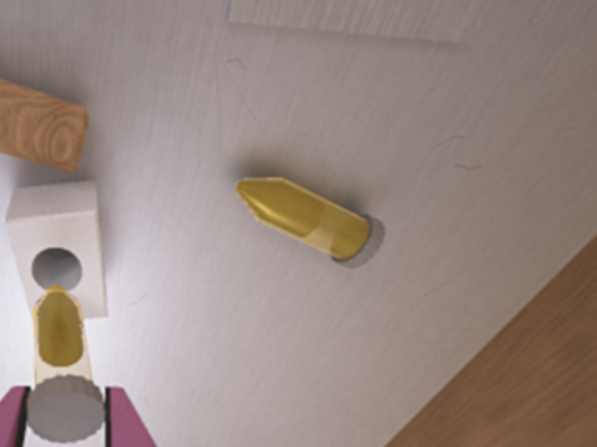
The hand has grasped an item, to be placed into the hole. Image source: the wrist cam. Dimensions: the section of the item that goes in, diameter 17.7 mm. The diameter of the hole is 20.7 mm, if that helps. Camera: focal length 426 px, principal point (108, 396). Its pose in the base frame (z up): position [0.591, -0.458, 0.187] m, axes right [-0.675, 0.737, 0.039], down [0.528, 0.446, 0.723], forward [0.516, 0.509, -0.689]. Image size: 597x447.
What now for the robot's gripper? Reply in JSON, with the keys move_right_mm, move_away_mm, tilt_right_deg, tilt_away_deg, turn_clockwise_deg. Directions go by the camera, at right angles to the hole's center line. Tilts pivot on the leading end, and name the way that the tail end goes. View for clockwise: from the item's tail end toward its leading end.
{"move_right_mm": -0.1, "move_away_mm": -1.1, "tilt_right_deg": -5, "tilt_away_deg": 1, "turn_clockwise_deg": 0}
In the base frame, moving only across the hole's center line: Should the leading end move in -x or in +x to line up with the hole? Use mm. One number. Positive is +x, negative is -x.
-0.8
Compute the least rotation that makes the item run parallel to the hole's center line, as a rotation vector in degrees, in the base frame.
[4, 3, 0]
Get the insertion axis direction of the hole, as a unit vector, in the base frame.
[0.00, 0.00, -1.00]
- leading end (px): (55, 288)
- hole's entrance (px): (57, 271)
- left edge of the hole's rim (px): (31, 268)
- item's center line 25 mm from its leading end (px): (59, 328)
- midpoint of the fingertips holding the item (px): (68, 389)
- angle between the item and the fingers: 7 degrees
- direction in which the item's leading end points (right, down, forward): [-0.13, -0.72, 0.68]
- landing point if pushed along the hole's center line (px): (57, 273)
